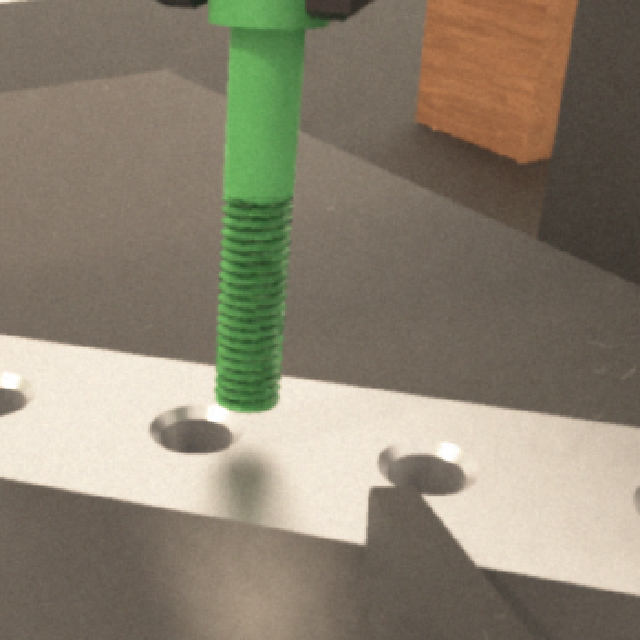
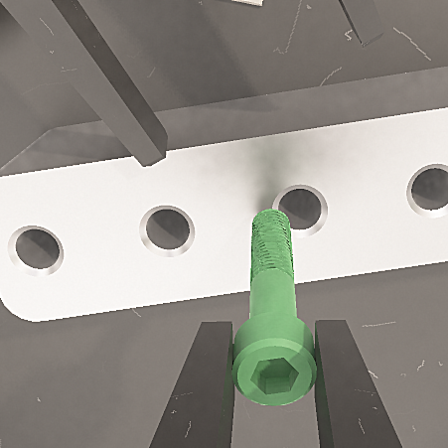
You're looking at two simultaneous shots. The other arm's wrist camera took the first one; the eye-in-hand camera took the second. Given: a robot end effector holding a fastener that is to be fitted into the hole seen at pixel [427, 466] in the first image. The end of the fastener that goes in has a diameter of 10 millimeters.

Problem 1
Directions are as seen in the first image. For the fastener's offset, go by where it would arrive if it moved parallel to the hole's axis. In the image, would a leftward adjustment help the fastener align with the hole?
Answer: No

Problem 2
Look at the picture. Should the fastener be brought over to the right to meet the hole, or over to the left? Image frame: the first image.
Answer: right

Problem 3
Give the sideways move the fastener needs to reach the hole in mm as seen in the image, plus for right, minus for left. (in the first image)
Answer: +27.2 mm

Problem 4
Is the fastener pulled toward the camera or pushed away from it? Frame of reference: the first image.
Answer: pushed

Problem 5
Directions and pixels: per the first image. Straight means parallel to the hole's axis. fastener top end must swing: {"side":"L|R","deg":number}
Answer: {"side":"L","deg":2}

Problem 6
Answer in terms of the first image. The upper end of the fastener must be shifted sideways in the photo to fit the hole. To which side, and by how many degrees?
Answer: Left, 2°

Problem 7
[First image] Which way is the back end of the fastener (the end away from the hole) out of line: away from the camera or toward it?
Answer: Away from the camera

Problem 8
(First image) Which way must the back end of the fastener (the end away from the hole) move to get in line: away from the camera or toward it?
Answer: Toward it
